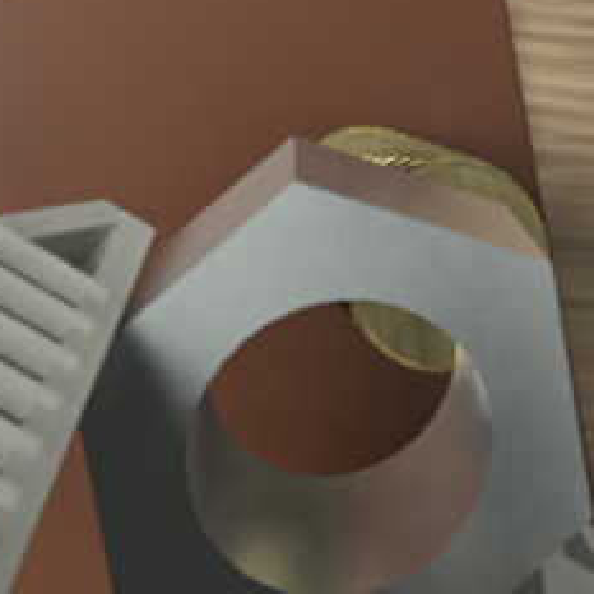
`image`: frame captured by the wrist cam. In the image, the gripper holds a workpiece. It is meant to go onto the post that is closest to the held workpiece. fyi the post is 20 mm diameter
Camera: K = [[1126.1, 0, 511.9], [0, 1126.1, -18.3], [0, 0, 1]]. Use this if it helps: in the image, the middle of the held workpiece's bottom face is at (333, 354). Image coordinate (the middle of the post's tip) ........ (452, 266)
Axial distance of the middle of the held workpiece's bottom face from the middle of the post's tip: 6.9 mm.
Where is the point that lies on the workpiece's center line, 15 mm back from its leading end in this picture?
(342, 435)
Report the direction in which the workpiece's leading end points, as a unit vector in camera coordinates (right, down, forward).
[-0.20, -0.05, 0.98]
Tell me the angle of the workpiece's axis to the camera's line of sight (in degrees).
21.0°
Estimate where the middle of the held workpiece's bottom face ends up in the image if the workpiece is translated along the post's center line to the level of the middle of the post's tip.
(318, 333)
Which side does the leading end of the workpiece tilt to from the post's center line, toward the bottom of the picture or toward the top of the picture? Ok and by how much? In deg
up, 5.1°
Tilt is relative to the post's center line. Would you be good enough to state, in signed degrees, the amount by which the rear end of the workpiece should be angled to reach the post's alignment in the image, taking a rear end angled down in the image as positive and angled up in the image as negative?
-5.1°
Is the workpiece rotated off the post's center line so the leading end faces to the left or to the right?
right
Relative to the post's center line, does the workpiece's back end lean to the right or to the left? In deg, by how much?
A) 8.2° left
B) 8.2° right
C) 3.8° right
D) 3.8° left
A
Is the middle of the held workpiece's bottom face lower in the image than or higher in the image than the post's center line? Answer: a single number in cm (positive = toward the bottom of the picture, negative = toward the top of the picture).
+0.49
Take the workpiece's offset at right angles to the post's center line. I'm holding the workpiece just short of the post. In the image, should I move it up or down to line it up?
up
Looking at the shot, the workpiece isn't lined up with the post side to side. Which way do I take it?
Right
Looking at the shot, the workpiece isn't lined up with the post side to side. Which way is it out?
Left
